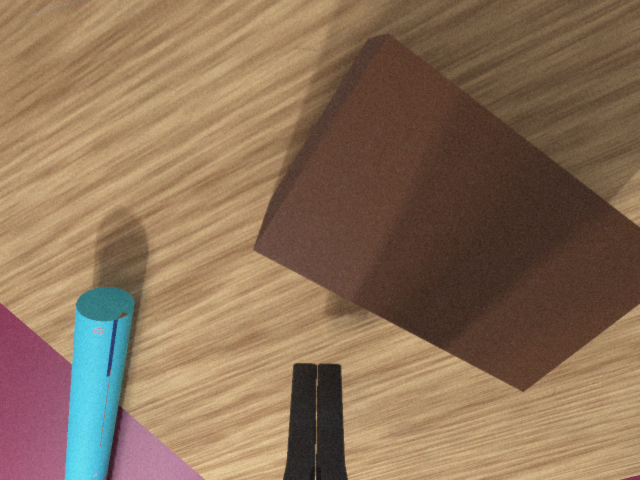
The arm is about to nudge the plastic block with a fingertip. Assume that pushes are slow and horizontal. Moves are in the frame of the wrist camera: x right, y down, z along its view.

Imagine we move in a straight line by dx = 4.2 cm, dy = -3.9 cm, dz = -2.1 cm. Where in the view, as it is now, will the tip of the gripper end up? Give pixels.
(469, 263)

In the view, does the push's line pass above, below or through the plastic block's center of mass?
Below it

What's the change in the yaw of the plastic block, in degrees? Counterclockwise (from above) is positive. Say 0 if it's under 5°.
27
